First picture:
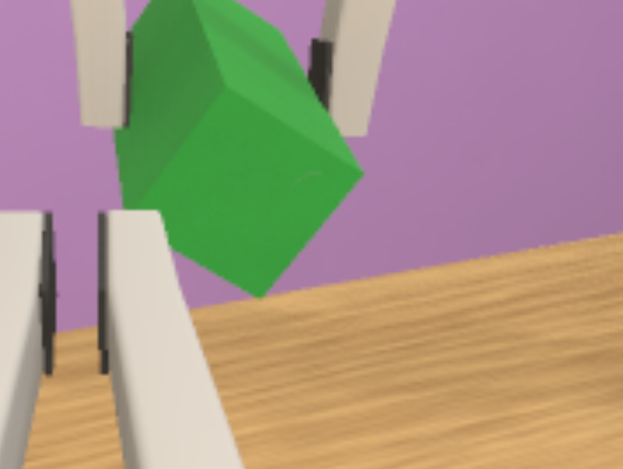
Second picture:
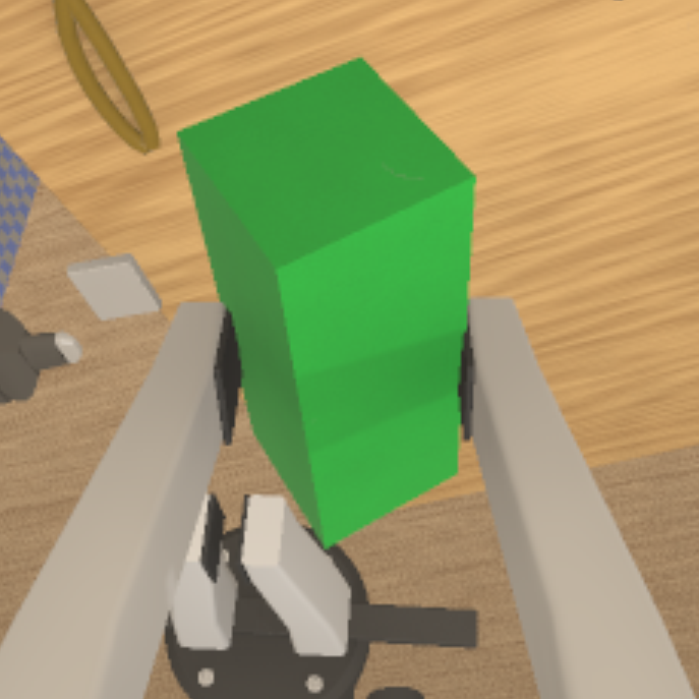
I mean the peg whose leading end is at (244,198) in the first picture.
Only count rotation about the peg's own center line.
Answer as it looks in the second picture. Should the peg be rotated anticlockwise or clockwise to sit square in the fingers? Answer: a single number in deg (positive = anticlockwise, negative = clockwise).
-31
